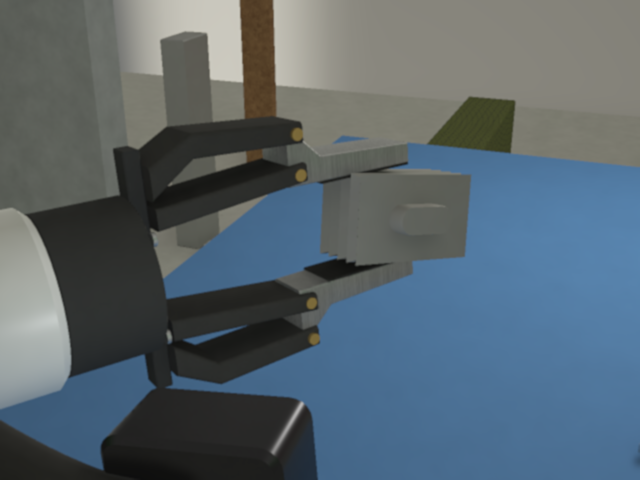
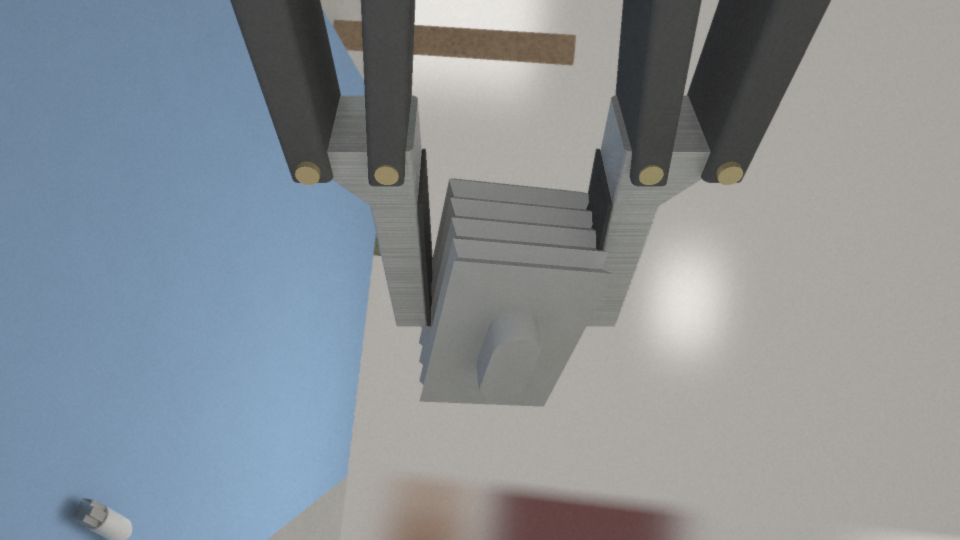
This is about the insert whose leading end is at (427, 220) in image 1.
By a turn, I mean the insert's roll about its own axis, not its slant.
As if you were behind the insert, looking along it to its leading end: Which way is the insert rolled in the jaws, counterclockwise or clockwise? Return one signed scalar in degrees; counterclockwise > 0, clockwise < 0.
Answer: 11

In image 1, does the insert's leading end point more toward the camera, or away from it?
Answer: Toward

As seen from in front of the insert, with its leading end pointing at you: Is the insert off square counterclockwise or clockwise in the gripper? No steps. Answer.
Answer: Clockwise

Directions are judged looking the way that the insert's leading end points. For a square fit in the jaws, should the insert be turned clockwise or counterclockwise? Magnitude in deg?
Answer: 11° clockwise

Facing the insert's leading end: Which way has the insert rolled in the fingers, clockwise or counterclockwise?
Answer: Clockwise
